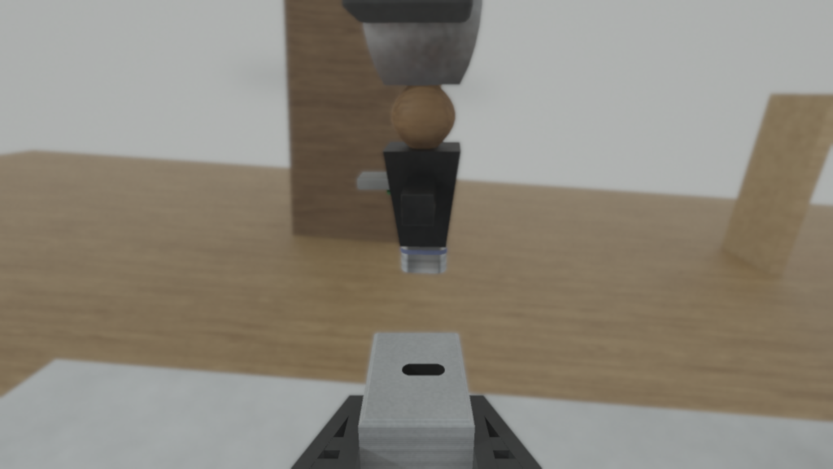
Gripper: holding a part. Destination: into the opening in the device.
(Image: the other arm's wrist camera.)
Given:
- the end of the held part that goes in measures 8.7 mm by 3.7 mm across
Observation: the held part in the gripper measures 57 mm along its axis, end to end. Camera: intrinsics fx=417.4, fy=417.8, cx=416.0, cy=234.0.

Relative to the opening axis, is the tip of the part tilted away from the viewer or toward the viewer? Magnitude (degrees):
Away, 2°
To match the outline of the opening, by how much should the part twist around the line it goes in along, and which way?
Anticlockwise, 4°.
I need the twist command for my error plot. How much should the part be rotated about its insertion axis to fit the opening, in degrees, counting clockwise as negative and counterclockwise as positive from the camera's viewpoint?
4°
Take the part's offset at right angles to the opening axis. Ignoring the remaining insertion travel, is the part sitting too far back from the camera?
No.
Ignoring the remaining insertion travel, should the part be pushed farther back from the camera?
Yes.
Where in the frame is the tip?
(423, 269)
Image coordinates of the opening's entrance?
(423, 369)
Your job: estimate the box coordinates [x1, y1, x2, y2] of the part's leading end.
[402, 264, 445, 273]
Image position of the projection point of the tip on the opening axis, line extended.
(424, 265)
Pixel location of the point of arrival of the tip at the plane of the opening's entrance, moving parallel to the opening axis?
(423, 374)
